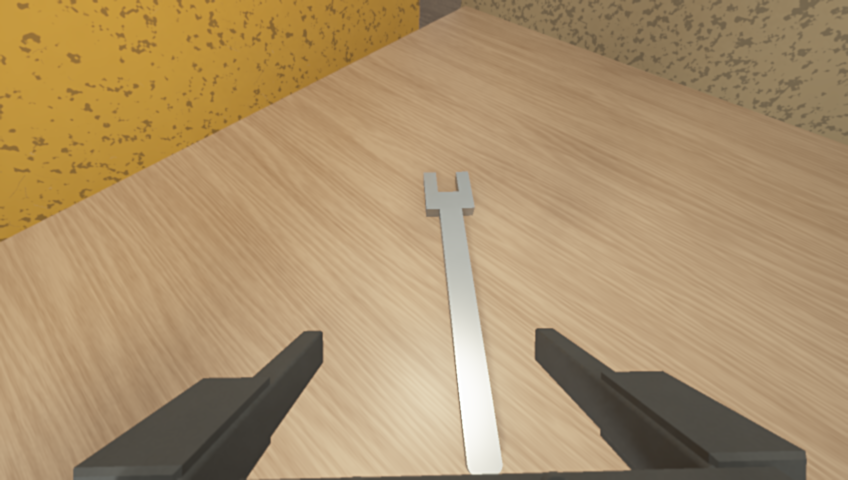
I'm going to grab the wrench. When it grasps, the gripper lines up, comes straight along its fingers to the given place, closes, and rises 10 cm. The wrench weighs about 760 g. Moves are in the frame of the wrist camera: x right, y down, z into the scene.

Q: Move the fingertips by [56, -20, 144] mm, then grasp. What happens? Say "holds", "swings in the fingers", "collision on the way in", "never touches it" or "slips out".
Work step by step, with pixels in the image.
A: Open fingertips: [434, 271] and [540, 271]
Their height above the table: 9 mm
Way in: clear.
The fingers overlap it by 11 mm from their tips.
Width at the pads: 23 mm
Once gripped, the pads press on it head-on.
Weight: about 760 g
Center of mass: [458, 273]
The pads can hold that.
Answer: holds
